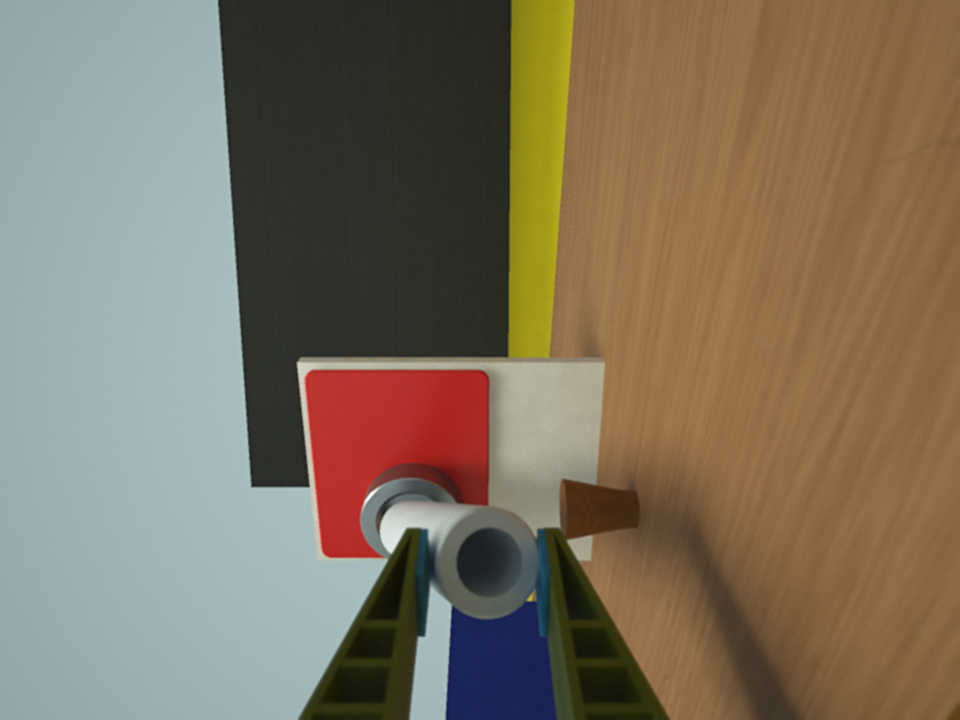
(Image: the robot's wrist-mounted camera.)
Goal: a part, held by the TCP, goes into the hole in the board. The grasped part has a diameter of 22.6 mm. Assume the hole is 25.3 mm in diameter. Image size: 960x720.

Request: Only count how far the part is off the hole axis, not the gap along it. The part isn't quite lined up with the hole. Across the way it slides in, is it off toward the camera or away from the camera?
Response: toward

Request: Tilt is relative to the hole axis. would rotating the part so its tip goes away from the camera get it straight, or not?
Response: no

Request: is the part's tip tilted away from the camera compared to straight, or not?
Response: yes

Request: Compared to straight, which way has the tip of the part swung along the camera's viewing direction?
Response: Away from the camera

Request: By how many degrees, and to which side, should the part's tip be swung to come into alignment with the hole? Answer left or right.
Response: 7 degrees, right

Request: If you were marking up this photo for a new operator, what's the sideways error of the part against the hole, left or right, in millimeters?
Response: Left, 1 mm
